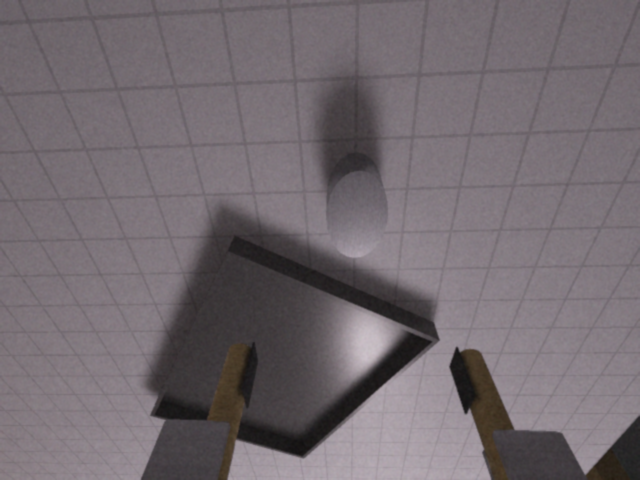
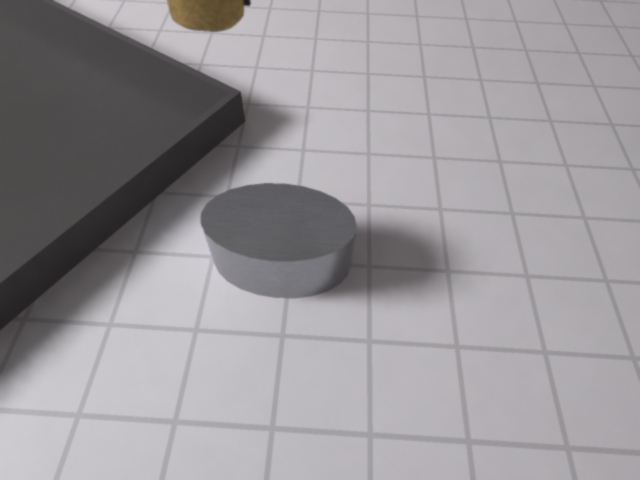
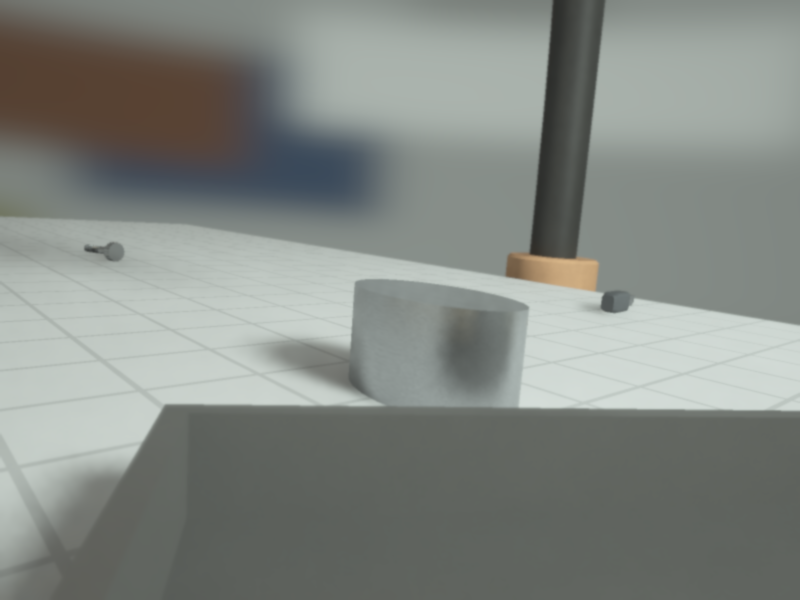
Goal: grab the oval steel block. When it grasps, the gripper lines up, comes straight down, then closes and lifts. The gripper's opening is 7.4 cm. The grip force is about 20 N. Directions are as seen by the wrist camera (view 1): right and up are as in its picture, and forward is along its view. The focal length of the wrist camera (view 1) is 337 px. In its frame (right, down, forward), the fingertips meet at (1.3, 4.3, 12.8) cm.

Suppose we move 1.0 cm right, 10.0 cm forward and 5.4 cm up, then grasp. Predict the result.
It's held firmly, and lifts cleanly.
